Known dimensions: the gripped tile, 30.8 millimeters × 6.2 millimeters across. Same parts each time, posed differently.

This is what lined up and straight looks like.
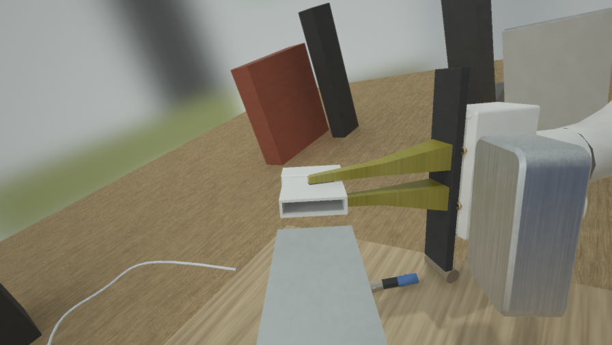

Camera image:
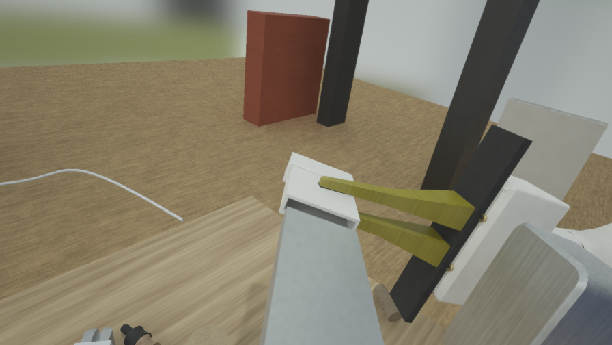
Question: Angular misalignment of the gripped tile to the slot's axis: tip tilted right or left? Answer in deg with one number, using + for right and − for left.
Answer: 0
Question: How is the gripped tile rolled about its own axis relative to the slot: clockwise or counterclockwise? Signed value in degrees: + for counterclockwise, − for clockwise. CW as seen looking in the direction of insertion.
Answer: 0
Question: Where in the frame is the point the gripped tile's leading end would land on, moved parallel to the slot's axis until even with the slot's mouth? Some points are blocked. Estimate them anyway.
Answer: [319, 217]
